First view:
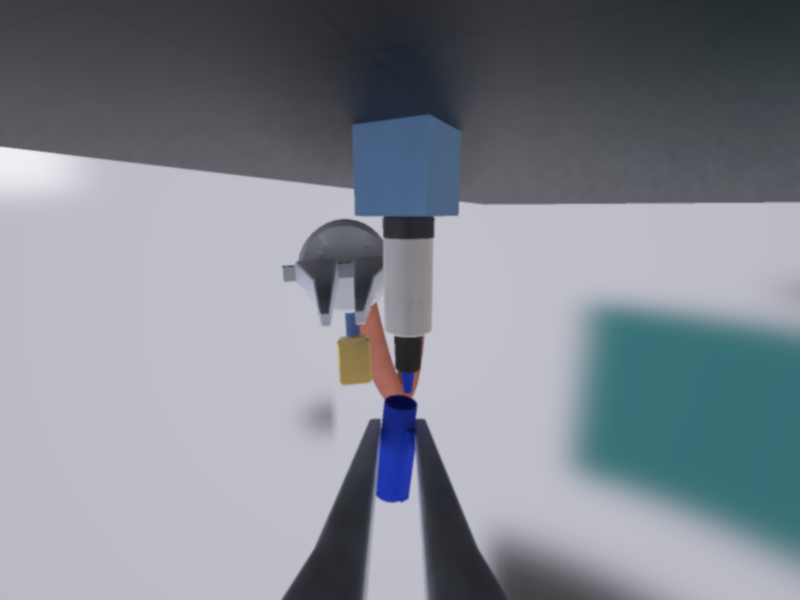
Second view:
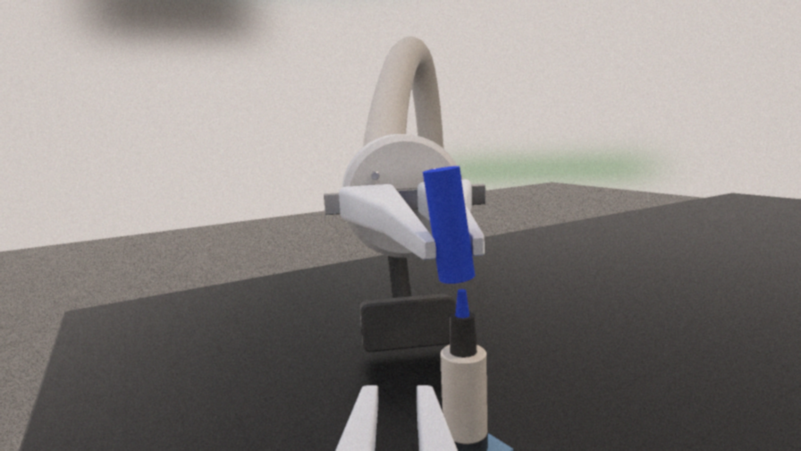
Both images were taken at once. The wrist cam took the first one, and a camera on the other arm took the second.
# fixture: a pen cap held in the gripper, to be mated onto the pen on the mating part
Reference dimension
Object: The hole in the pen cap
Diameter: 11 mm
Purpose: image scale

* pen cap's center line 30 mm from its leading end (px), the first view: x=392, y=471
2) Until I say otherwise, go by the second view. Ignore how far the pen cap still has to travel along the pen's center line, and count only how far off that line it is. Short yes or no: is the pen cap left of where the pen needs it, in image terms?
Yes
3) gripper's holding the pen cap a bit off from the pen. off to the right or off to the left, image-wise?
to the left
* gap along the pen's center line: 6.1 mm
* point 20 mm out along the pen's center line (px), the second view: x=460, y=237
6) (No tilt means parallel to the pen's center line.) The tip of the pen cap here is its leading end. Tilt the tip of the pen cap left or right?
Left
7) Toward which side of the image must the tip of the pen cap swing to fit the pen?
Left
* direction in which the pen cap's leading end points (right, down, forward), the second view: [0.16, 0.97, 0.18]
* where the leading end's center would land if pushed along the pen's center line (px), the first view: x=401, y=387
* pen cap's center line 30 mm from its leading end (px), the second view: x=444, y=195
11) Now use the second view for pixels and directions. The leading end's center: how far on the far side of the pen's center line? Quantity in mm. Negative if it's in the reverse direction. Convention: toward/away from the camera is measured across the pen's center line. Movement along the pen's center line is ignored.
-4.0
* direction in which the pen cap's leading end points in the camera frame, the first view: [0.11, -0.97, -0.20]
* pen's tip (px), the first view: x=407, y=391
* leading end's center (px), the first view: x=401, y=402
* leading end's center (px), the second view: x=457, y=277
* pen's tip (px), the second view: x=461, y=290
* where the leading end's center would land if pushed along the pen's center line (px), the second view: x=457, y=294
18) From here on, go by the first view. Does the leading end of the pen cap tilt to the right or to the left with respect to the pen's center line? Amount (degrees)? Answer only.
right, 6°
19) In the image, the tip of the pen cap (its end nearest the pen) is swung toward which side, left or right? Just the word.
right
